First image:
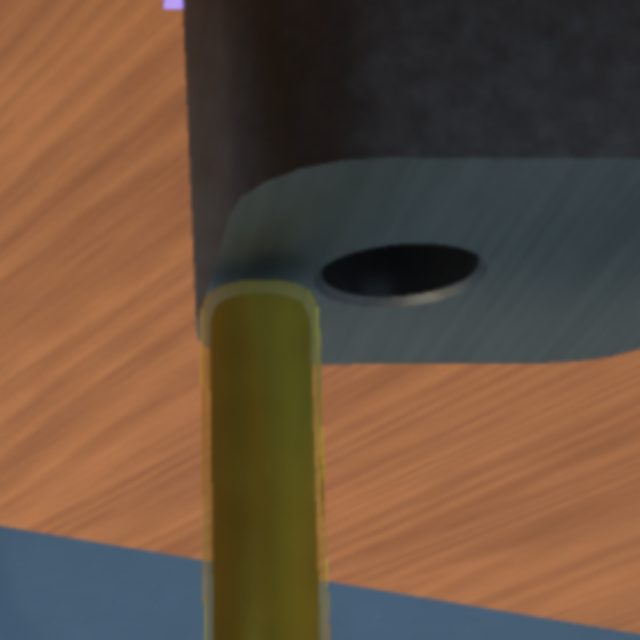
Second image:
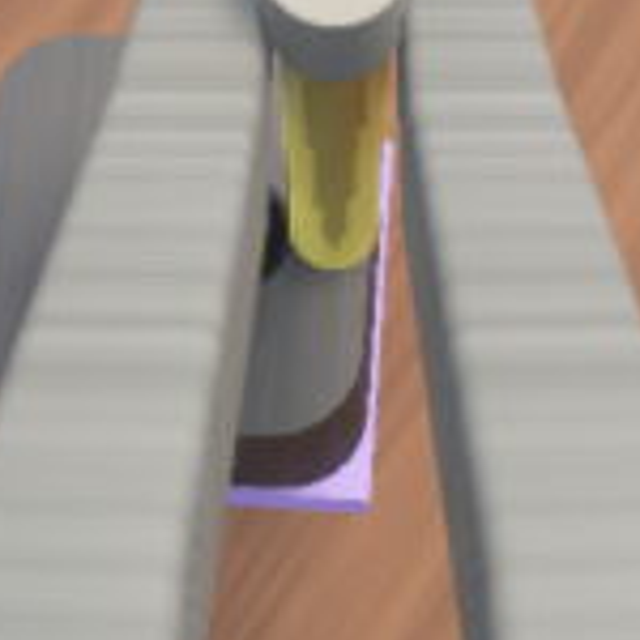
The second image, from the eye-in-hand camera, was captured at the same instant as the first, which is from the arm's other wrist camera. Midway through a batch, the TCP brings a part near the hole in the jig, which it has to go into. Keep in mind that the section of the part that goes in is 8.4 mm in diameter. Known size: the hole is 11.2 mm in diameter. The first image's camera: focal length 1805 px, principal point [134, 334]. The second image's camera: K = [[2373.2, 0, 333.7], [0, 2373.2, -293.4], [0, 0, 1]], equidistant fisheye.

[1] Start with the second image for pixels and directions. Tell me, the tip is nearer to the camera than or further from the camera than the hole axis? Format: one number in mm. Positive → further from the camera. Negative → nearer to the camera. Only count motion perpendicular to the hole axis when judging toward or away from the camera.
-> -2.2
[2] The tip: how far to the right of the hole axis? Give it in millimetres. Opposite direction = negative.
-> +9.9
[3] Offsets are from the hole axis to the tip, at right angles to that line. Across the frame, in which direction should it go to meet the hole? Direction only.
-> left
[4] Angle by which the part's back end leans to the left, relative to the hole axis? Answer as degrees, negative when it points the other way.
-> -1.7
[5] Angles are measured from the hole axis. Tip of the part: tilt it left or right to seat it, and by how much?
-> Right by 1.7°
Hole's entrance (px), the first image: [400, 276]
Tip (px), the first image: [259, 298]
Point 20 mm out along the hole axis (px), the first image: [423, 550]
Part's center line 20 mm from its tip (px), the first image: [265, 575]
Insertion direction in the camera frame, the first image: [-0.03, -0.94, 0.34]
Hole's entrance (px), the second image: [228, 231]
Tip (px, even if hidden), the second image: [334, 229]
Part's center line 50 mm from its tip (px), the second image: [334, 59]
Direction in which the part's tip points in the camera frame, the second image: [0.00, 0.46, 0.89]
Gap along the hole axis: 1.5 mm
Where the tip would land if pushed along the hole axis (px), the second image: [334, 233]
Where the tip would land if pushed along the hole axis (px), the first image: [258, 279]
